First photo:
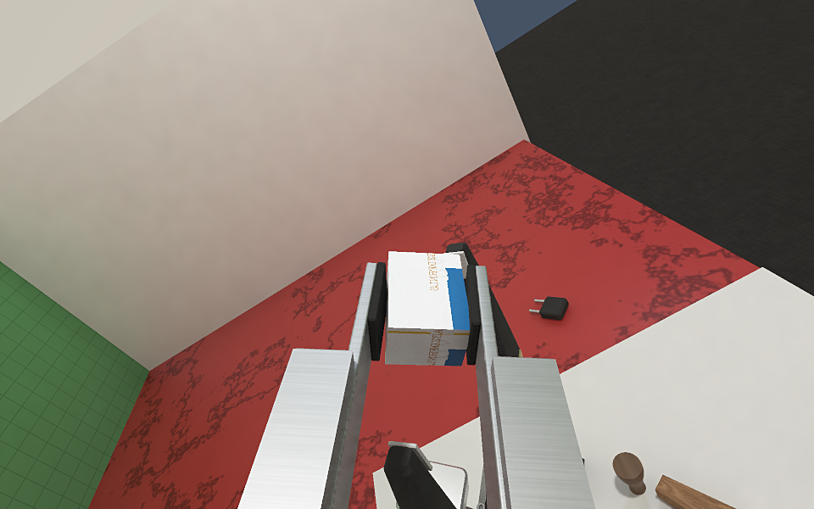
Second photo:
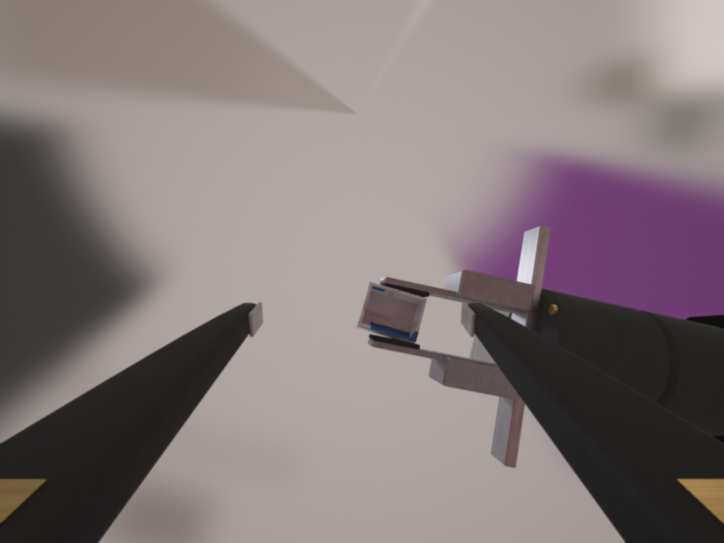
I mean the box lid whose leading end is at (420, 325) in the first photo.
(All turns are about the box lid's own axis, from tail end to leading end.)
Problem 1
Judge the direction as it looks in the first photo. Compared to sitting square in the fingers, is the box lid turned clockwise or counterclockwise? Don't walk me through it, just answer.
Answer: counterclockwise
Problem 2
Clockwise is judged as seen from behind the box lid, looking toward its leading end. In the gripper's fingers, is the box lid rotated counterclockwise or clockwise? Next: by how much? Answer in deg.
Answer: 4.9° counterclockwise
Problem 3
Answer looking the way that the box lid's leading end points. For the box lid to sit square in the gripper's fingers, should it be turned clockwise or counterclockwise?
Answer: clockwise
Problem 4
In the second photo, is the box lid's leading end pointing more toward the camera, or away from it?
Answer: toward
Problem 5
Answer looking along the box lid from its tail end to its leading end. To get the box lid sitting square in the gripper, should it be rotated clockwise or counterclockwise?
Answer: clockwise
